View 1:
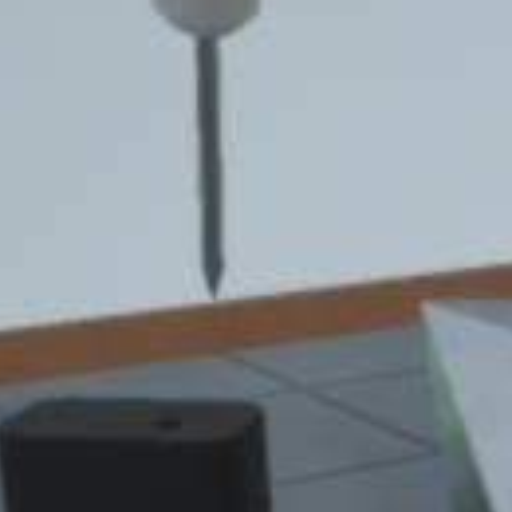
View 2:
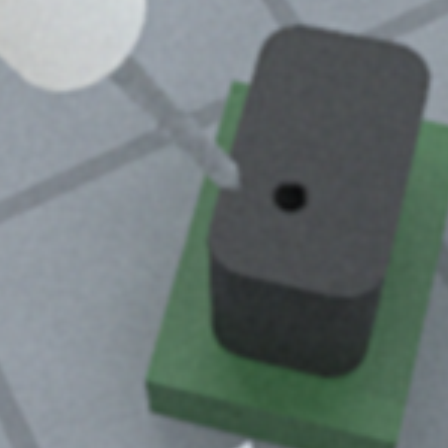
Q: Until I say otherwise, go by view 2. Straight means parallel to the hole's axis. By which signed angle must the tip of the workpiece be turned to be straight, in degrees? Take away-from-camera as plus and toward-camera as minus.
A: -6°

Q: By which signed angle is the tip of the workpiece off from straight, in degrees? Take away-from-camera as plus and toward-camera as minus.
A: +6°

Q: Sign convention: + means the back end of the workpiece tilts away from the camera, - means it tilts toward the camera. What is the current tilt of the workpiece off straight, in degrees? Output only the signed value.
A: -6

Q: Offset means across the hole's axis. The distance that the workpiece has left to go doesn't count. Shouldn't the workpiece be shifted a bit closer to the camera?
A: No

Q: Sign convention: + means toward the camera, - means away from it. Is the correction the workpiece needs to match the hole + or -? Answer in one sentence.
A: The correction is -.

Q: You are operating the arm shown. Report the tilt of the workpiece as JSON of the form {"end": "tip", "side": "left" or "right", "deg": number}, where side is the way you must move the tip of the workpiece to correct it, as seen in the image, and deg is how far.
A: {"end": "tip", "side": "left", "deg": 20}

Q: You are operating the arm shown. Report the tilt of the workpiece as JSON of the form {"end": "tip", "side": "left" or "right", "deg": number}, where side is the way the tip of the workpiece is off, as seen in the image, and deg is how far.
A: {"end": "tip", "side": "right", "deg": 20}

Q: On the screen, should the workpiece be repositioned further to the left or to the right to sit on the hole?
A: It should be repositioned further to the right.
